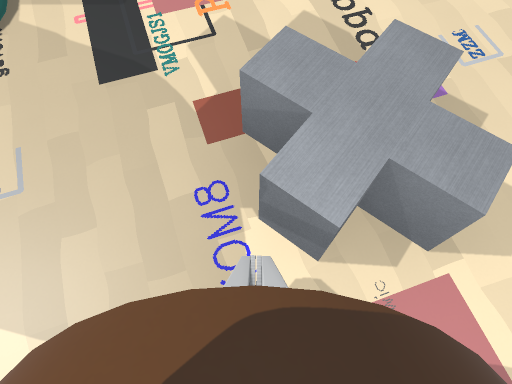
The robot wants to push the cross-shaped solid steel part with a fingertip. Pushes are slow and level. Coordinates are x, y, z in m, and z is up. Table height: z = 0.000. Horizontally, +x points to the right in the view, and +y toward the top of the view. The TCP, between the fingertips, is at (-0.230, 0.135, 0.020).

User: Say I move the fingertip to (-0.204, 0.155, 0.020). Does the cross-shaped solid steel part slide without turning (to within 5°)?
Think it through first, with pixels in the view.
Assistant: The push goes from (256, 266) to (340, 200).
In the view, it goes mostly right.
The center of mass is at (356, 138). Projected to the push's height, it's at (359, 133).
The push's line passes below the center of mass.
Pushing right, below the center of mass, turns it counterclockwise.
Answer: No.

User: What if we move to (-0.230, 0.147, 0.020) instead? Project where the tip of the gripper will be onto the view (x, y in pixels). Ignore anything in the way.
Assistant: (256, 223)

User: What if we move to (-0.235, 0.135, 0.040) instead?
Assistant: (230, 245)
